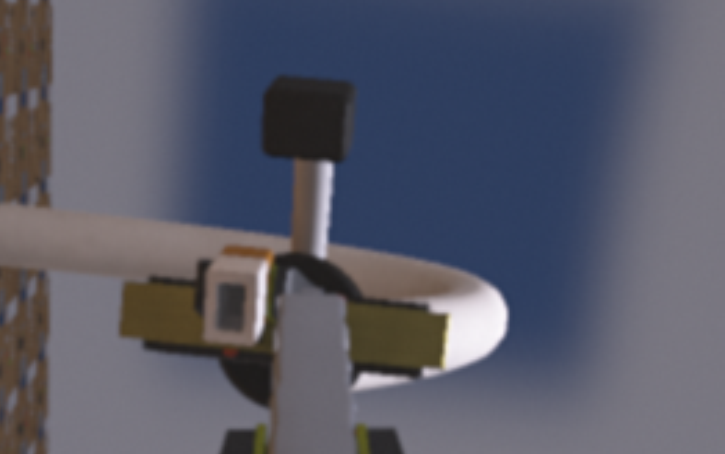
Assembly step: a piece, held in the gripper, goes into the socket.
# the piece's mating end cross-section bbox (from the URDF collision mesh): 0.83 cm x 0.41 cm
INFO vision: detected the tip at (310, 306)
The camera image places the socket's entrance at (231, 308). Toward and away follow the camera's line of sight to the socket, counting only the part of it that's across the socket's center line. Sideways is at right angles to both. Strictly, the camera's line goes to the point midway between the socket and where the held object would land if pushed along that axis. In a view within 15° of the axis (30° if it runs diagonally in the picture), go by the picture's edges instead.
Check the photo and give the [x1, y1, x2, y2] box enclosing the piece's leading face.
[301, 289, 319, 322]
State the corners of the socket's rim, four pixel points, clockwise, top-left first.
(218, 282), (246, 285), (243, 332), (216, 330)
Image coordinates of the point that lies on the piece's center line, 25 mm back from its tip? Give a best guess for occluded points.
(310, 353)
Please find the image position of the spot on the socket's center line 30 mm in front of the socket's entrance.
(204, 355)
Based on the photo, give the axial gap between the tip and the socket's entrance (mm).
0
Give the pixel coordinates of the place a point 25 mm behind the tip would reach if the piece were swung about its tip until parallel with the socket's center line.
(299, 344)
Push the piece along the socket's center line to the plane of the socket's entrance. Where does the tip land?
(310, 305)
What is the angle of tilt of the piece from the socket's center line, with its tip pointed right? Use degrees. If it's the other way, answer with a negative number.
-5.5
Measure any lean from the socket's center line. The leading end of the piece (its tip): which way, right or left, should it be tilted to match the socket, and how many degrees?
Right, 5.5°
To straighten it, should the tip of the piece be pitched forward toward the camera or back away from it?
The tip should be pitched back away from the camera.
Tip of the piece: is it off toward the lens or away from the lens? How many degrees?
Toward the lens, 1.6°
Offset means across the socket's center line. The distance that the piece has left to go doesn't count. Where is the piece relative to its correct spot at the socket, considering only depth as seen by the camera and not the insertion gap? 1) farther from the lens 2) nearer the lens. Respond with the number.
2
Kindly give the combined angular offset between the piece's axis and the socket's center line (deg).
5.8
